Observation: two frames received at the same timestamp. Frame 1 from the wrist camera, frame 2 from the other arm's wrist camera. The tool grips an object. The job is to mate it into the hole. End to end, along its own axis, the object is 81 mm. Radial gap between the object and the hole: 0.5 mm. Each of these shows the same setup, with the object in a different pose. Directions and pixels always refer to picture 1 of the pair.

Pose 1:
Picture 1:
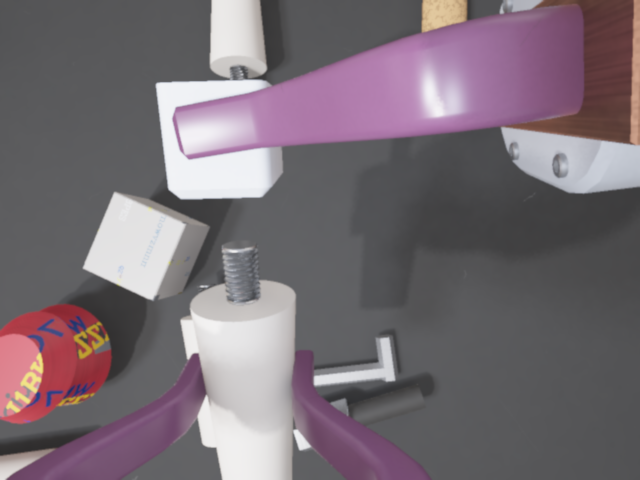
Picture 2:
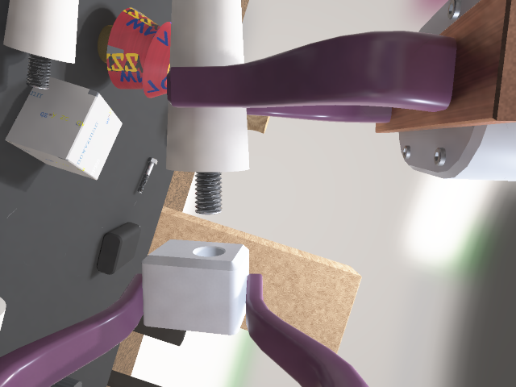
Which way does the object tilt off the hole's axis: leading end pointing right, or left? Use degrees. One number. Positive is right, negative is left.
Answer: -0.1

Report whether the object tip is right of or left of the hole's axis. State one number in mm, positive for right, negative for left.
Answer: 0

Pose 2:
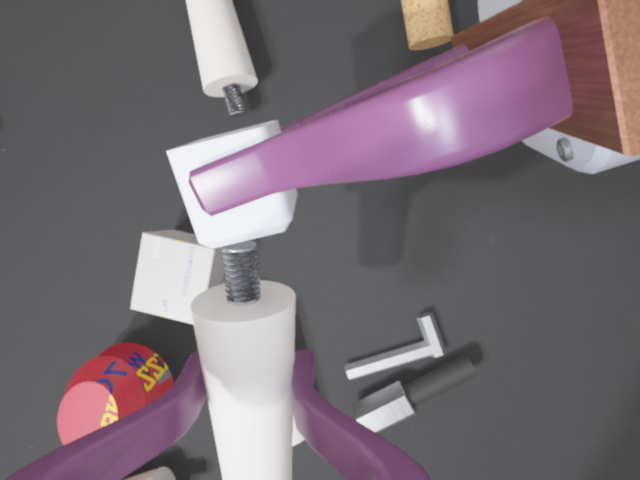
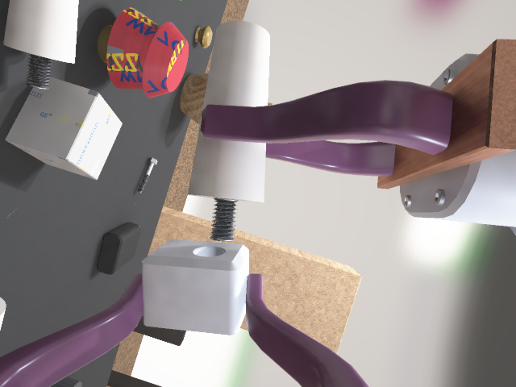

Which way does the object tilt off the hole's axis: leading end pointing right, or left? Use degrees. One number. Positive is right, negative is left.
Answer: 12.5

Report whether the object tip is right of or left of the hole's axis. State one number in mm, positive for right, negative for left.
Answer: -6

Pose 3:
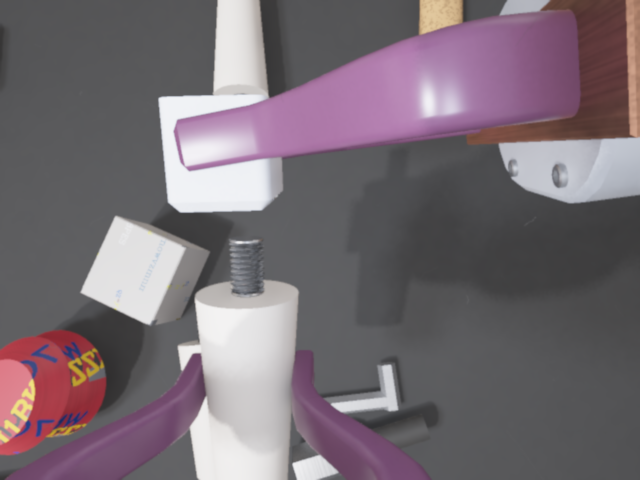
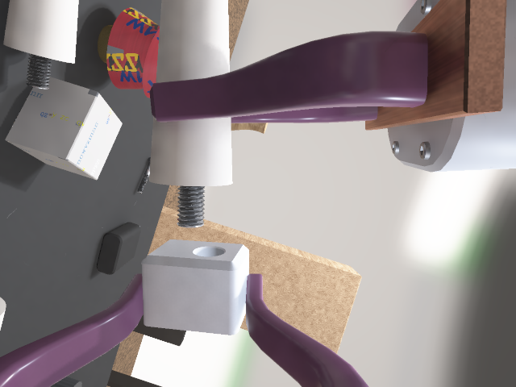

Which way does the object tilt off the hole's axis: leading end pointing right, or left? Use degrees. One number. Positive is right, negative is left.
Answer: 2.0

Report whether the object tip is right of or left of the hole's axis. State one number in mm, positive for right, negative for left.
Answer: 3

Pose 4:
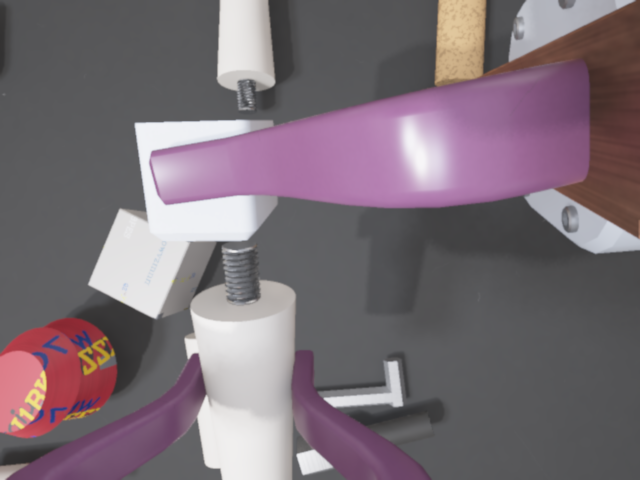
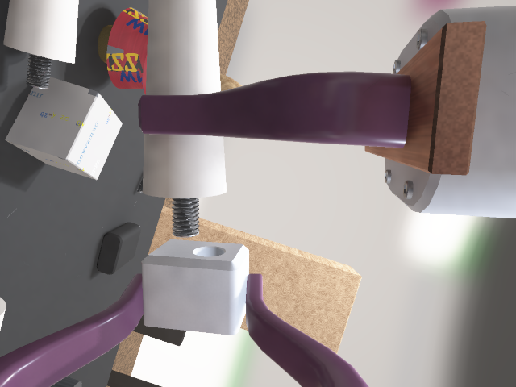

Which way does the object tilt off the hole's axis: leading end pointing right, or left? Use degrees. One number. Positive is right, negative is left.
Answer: 0.0

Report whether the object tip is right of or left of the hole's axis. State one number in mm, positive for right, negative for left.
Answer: 4
